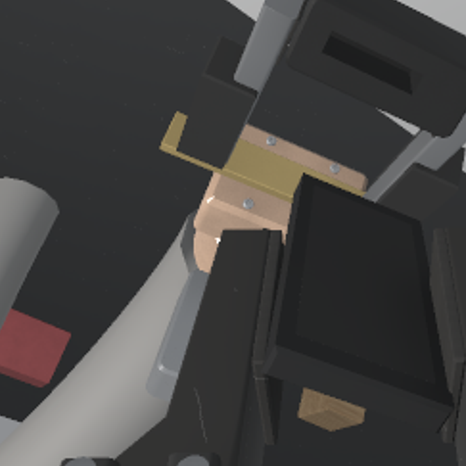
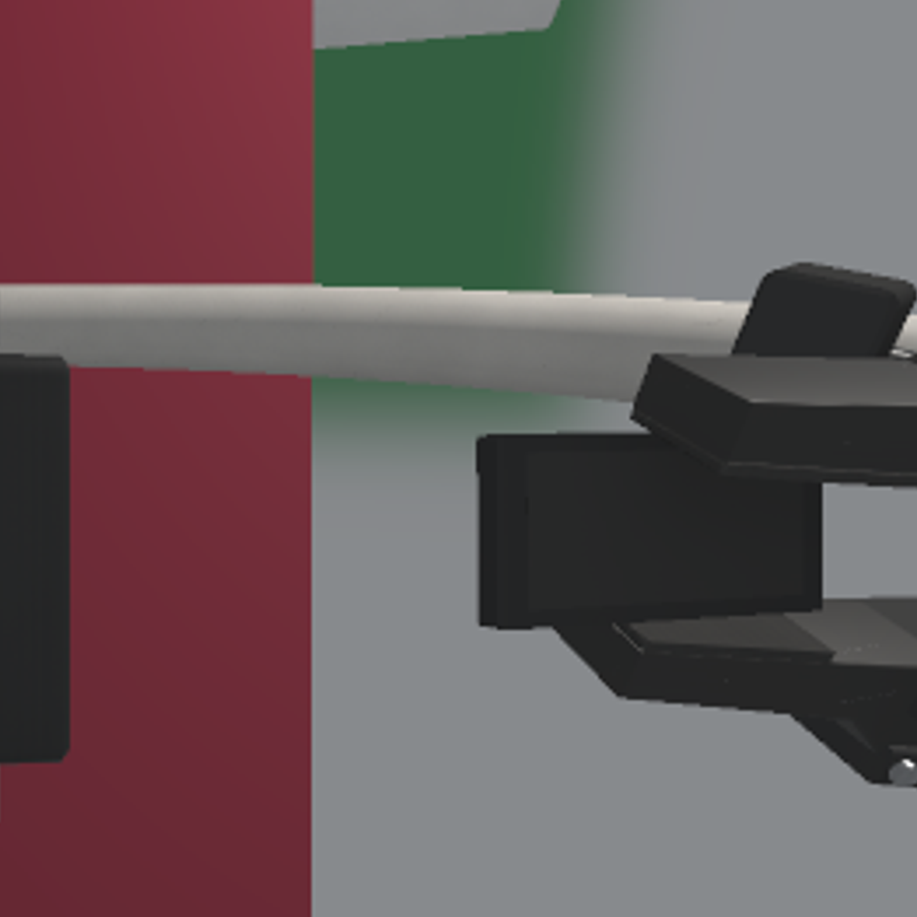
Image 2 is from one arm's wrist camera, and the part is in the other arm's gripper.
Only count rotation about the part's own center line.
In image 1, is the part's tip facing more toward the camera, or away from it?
Away
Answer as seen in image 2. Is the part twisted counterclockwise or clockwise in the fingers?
Counterclockwise
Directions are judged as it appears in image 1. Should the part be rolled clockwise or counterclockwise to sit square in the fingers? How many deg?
Counterclockwise, 25 degrees
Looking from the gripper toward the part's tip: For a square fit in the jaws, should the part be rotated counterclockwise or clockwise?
Counterclockwise
